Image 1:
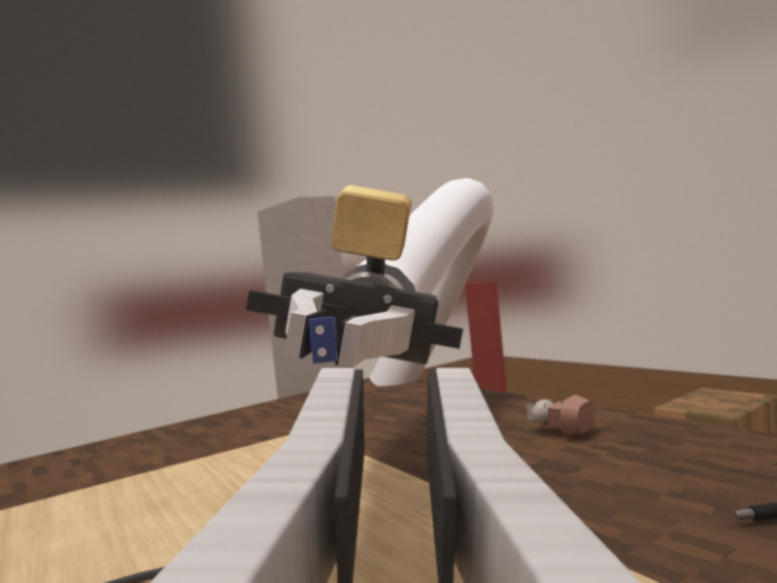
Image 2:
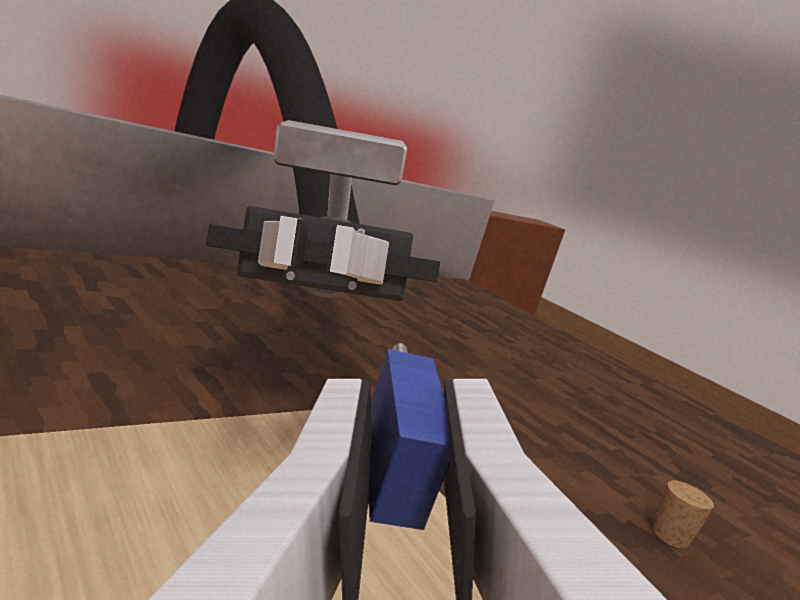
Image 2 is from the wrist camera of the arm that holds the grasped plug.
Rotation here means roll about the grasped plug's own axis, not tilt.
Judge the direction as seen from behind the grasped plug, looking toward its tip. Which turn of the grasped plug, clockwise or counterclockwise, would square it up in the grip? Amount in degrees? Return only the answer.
counterclockwise, 16.5°
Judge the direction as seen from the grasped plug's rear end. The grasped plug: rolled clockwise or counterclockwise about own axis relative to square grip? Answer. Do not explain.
clockwise
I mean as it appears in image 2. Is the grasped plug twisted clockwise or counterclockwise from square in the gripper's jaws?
clockwise
